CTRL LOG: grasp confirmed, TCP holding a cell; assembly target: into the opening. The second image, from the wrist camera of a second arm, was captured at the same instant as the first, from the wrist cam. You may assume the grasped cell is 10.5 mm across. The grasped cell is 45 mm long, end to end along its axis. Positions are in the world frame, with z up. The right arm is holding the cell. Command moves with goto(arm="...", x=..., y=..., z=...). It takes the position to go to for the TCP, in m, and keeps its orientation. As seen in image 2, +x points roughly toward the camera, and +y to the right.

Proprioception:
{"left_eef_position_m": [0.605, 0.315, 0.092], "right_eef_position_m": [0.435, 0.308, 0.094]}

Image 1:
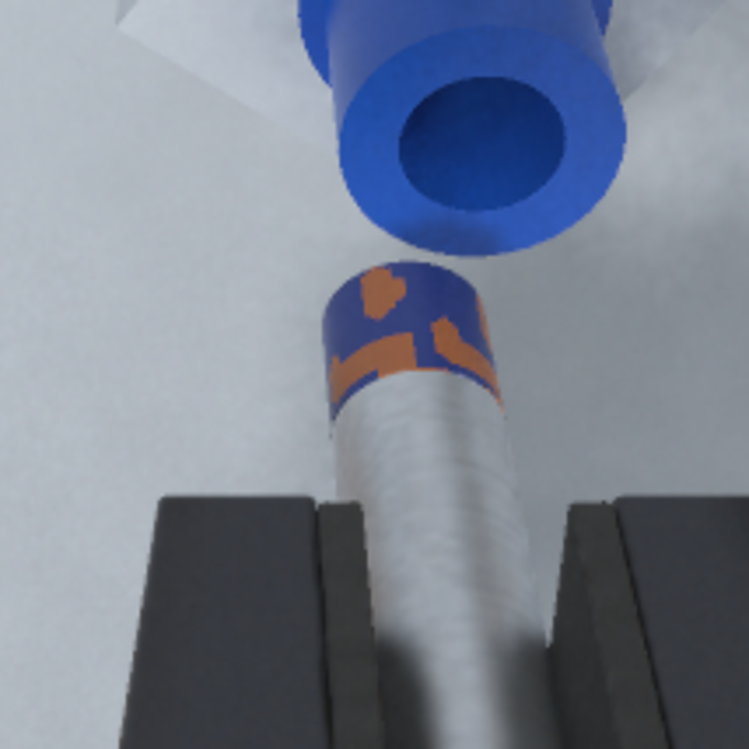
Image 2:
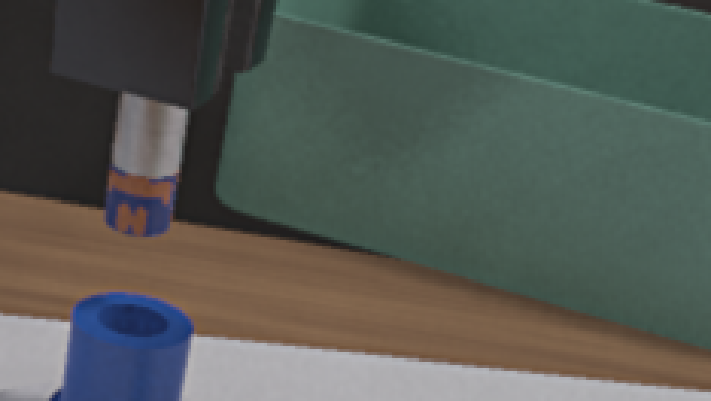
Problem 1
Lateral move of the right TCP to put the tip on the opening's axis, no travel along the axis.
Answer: goto(arm="right", x=0.442, y=0.309, z=0.094)
